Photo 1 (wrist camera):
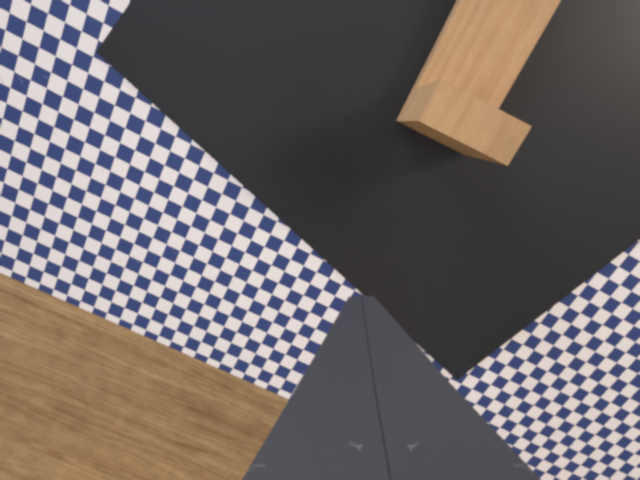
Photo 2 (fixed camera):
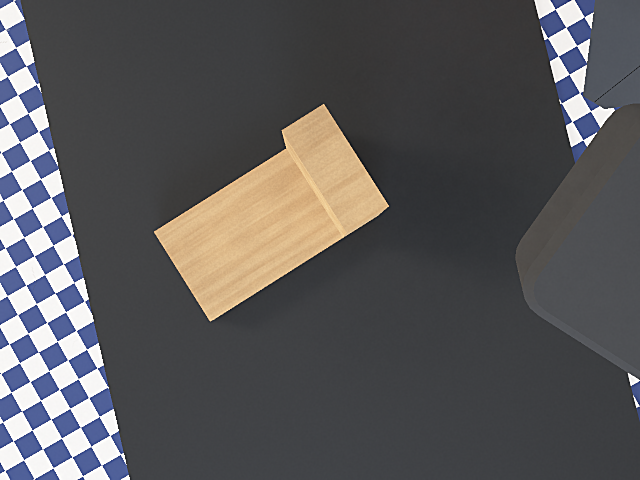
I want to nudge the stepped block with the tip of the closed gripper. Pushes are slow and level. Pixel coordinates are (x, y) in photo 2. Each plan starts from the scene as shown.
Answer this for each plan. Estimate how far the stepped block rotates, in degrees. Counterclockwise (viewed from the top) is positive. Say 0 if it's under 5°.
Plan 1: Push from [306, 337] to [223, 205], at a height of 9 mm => -39
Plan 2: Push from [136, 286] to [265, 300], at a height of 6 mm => 31
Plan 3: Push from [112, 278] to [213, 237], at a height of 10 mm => 0
